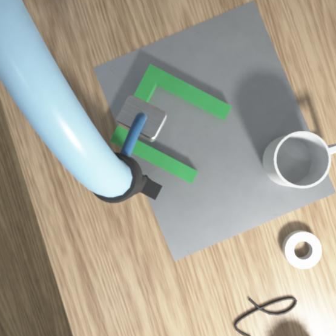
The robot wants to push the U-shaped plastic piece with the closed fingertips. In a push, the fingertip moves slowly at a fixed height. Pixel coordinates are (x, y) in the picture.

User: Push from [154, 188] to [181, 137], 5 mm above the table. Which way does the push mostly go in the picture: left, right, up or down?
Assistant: up

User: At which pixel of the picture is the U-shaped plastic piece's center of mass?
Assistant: [162, 120]

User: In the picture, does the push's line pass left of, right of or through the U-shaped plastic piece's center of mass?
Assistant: Right of it

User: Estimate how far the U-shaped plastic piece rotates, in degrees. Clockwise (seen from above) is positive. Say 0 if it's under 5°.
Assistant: -19
